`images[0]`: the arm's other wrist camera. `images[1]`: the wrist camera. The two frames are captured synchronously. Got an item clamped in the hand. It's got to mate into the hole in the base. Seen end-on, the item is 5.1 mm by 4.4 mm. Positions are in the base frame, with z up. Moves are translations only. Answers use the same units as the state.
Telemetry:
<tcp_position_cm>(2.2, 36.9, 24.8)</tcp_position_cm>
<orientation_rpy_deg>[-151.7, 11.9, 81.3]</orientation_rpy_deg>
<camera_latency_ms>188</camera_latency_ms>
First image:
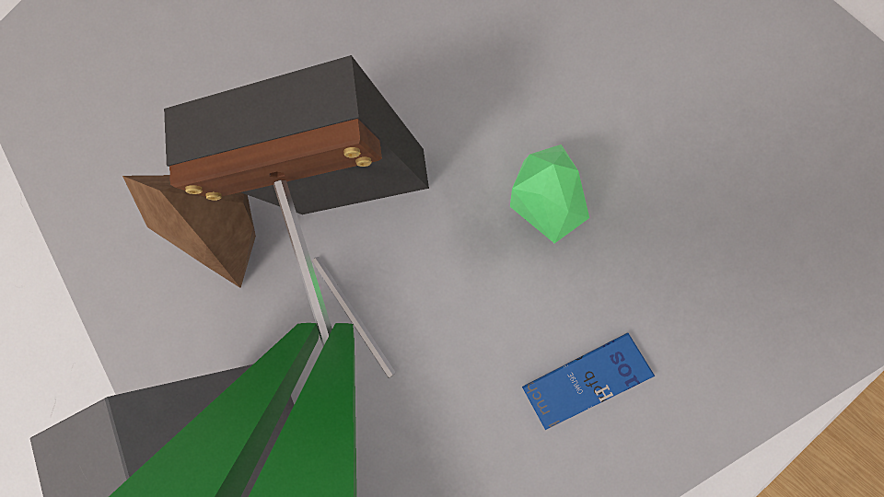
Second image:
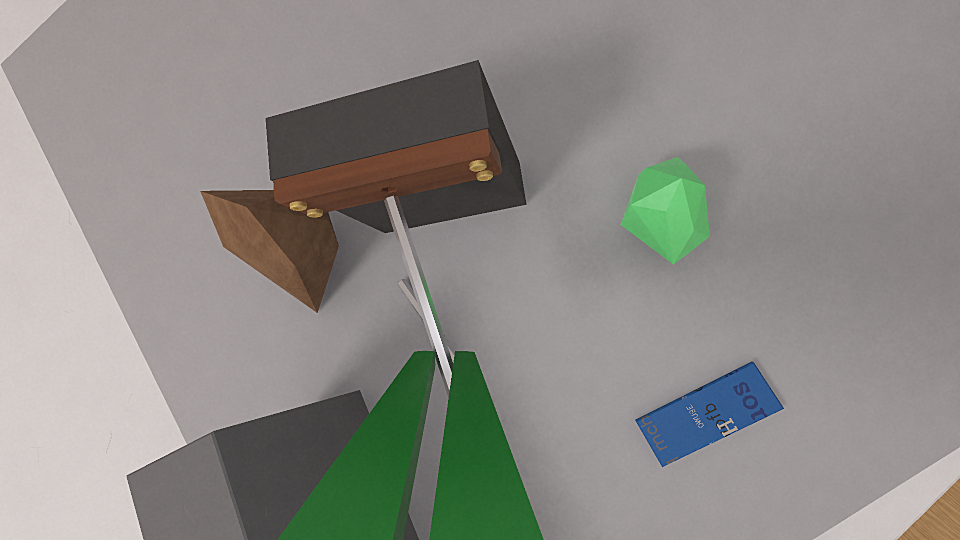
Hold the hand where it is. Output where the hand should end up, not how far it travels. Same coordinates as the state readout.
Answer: (2.2, 36.9, 24.8)
